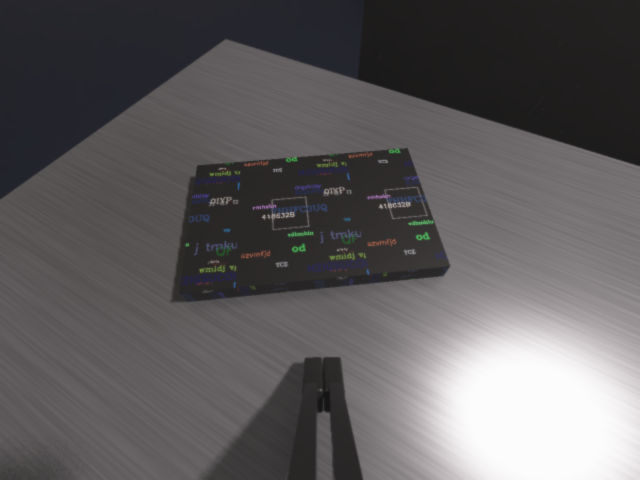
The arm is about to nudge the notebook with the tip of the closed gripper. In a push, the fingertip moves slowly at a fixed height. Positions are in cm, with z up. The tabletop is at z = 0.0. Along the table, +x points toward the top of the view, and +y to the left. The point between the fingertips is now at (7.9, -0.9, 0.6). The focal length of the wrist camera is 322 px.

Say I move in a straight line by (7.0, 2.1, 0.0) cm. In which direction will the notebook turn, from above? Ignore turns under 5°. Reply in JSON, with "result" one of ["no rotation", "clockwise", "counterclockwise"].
{"result": "clockwise"}

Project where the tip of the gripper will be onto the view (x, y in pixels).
(285, 237)

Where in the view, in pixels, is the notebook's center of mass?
(310, 216)

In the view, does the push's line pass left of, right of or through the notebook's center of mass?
Left of it
